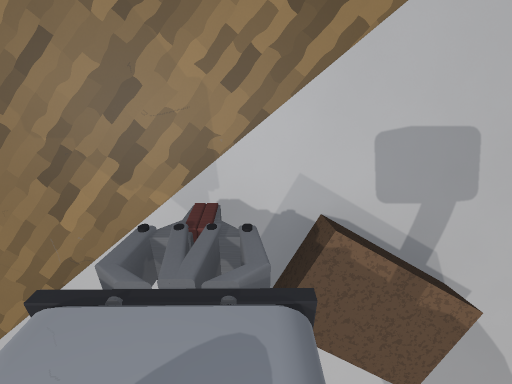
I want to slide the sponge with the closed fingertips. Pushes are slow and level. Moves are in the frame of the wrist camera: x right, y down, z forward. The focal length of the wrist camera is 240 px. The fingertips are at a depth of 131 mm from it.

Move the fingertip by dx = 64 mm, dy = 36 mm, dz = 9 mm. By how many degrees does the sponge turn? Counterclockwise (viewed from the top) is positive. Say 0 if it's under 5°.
0

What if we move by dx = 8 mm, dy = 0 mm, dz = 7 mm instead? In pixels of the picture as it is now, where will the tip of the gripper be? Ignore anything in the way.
(224, 220)
